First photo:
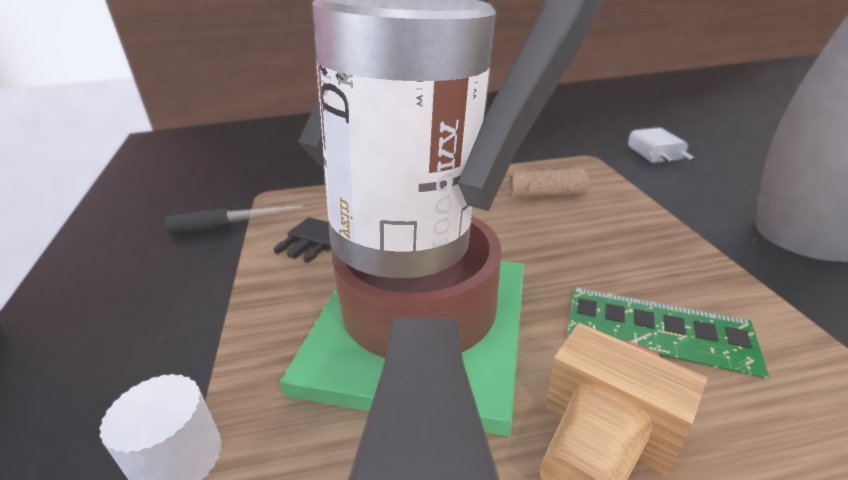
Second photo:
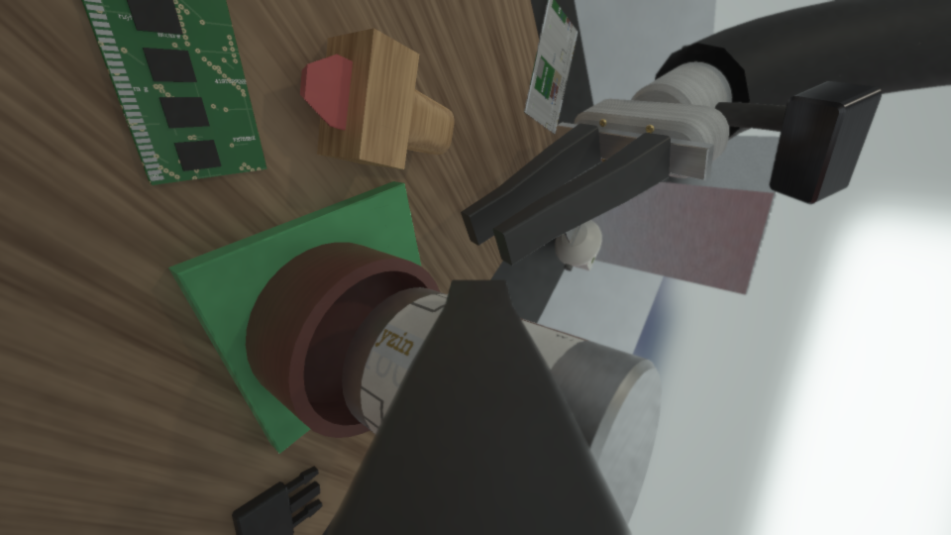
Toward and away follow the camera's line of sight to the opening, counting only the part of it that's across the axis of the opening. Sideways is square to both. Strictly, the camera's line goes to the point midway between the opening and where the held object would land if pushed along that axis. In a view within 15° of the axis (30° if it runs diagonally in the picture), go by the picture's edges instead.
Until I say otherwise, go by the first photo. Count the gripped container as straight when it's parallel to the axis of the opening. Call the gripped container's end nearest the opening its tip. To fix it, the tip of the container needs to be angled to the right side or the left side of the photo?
It needs to be angled to the right side.

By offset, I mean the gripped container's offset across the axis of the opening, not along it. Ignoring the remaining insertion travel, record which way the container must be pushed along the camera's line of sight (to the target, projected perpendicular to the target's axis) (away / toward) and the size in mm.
Away, 4.3 mm

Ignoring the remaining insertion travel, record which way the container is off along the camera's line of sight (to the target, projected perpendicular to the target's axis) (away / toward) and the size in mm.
Toward, 4.3 mm

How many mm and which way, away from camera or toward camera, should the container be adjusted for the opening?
4.3 mm away from the camera.

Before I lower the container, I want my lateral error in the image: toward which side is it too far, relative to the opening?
The left.

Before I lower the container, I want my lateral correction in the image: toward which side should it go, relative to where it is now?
The right.

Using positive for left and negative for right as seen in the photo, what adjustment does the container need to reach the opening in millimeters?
-7.6 mm
